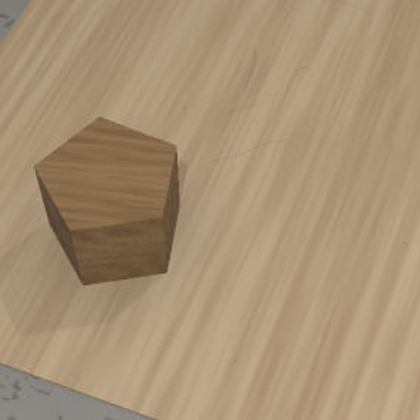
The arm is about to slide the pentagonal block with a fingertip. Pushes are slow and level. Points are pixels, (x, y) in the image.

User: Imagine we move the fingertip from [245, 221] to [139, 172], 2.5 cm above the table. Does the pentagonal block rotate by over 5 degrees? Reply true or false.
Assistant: true
